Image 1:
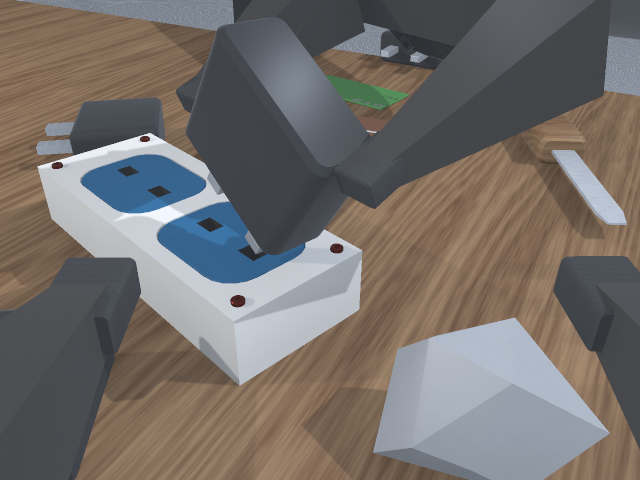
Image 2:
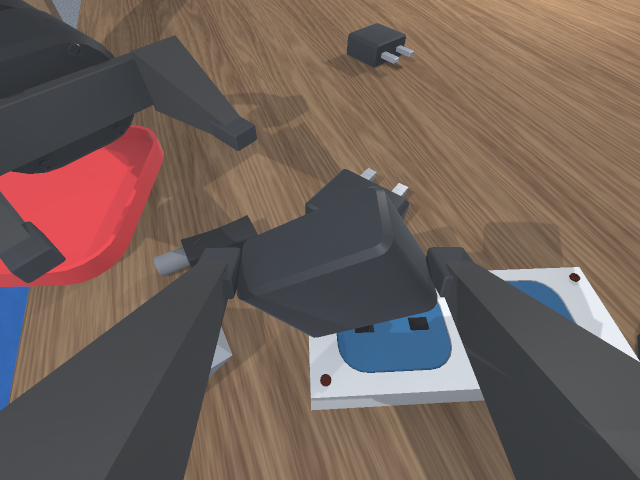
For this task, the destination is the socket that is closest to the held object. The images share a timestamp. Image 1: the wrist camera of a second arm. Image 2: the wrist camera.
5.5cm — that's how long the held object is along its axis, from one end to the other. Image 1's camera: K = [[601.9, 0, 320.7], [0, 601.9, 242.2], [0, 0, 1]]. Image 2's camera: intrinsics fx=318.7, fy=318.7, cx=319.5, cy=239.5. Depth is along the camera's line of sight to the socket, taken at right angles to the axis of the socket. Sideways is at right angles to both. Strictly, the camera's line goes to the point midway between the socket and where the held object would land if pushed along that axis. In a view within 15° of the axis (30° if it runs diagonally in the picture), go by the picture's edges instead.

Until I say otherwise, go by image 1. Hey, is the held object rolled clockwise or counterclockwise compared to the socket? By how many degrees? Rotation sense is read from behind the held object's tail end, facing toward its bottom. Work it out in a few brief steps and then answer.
Across its bottom, its midline runs from [212, 177] to [260, 252]
Matched to the socket, that would run from [210, 178] to [262, 252]
So it's rolled about 2° clockwise
Final answer: Clockwise, 2 degrees
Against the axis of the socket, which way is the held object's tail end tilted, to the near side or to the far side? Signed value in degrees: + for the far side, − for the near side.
-28
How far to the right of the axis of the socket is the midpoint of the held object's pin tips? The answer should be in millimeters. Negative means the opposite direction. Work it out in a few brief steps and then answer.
Bottom at [236, 214], socket at [230, 237]
Gap along the axis ≈ 10.2 mm
Pushed straight in, it lands at [238, 243]
Its miss has a component of 7.4 px right
Scale that way ≈ 3.26 px/mm
Offset = 7.4 / 3.26 = 2.3 mm
Final answer: 2.3
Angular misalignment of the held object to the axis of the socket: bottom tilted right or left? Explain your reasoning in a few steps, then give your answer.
Bottom at [236, 214]
50 mm back along its center line: [293, 102]
If it were straight, that would be at [222, 44]
The difference has a component of 62.0 px right
At about 4.11 px/mm, that's 62.0 / 4.11 = 15.1 mm
Its tail end leans asin(15.1 / 50) = 18° that way, so its bottom points left
Final answer: Left
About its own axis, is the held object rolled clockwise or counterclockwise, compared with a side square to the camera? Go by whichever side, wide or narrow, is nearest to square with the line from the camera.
Clockwise
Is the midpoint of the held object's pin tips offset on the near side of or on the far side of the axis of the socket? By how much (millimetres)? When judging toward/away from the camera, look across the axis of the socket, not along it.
Near side, 3.5 mm
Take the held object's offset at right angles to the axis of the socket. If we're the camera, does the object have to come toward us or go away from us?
away from us
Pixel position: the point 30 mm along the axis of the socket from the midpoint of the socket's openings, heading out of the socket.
[222, 149]
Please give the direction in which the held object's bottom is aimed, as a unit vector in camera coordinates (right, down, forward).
[-0.38, 0.49, 0.79]
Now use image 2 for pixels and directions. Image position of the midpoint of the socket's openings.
[391, 324]
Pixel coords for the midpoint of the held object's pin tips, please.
[385, 314]
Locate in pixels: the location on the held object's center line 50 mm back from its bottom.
[312, 251]
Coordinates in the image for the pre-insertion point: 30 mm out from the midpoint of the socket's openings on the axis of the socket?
[409, 288]
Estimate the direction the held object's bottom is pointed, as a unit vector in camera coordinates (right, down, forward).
[0.53, 0.49, 0.69]
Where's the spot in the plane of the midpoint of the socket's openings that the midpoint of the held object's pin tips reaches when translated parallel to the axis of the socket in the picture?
[380, 325]
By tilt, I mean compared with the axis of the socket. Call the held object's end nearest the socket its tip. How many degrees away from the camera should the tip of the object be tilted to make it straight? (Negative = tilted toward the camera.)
-19°
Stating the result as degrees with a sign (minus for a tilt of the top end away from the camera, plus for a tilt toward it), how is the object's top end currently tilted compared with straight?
+19°
